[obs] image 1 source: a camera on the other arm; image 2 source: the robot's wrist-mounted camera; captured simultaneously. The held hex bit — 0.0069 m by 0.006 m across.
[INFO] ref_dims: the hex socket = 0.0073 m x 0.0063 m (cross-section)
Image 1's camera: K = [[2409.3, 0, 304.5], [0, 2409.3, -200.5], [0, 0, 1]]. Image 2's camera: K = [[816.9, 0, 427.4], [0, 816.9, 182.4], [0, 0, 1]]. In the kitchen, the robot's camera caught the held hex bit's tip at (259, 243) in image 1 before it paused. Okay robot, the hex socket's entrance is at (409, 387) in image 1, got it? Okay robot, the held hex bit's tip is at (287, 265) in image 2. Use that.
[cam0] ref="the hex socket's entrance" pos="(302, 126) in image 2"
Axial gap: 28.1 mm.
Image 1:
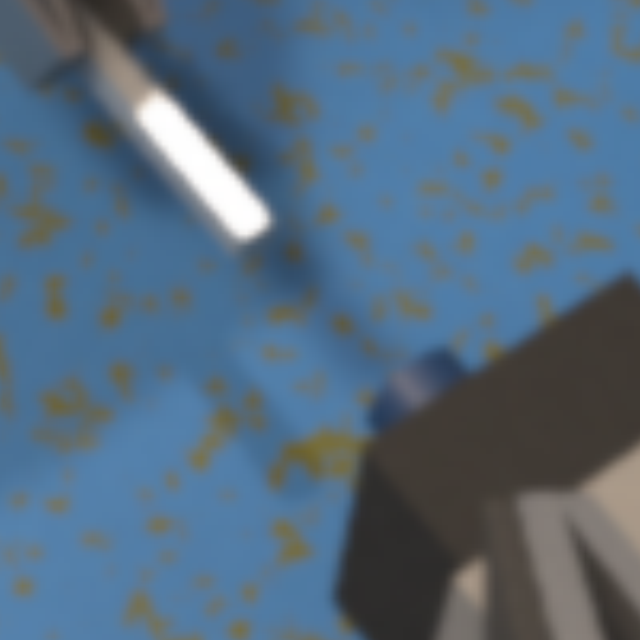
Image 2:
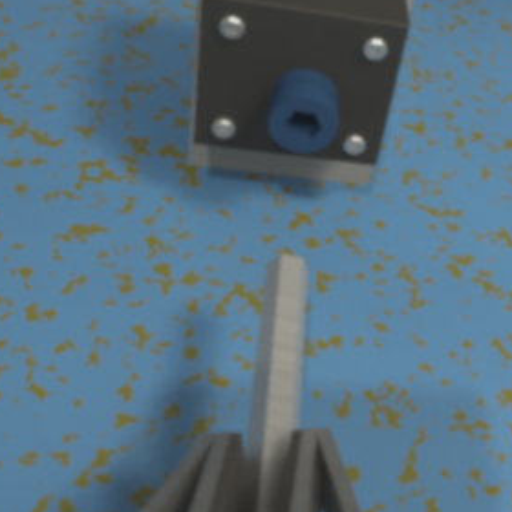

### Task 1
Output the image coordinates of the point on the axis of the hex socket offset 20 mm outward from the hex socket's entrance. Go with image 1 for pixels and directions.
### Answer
(300, 260)
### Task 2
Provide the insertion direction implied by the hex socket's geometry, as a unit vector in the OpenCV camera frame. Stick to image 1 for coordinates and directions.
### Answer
[0.60, 0.60, -0.52]
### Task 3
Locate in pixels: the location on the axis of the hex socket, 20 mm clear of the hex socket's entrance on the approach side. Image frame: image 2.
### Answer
(299, 199)
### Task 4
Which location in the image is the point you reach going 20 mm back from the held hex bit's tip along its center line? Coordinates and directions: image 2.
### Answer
(278, 370)
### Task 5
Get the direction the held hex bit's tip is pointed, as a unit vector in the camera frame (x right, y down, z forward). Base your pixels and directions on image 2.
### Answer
[-0.06, -0.68, 0.73]
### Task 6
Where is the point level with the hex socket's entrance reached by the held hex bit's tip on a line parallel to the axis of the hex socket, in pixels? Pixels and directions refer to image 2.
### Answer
(293, 156)
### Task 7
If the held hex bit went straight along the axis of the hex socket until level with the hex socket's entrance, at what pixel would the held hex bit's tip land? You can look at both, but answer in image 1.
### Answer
(407, 417)
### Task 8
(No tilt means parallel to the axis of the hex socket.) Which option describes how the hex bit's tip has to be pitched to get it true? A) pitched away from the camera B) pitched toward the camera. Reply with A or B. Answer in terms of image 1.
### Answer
A
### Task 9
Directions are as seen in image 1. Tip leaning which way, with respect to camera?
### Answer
Toward the camera.
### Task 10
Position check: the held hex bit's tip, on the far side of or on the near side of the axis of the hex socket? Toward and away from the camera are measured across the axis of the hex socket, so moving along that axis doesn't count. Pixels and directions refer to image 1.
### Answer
Far side
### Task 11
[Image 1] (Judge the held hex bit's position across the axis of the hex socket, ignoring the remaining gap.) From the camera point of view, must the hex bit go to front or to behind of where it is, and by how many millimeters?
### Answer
To front, 6.9 mm
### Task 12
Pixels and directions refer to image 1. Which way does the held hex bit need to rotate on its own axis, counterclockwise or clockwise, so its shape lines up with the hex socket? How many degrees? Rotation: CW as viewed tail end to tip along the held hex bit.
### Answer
9° counterclockwise
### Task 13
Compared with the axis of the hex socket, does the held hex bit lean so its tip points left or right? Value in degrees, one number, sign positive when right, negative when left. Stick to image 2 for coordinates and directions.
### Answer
1
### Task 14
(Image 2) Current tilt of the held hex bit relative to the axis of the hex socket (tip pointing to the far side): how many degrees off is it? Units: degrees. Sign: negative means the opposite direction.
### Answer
-2
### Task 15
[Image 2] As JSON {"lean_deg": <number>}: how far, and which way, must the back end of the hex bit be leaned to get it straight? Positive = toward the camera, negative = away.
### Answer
{"lean_deg": 2}
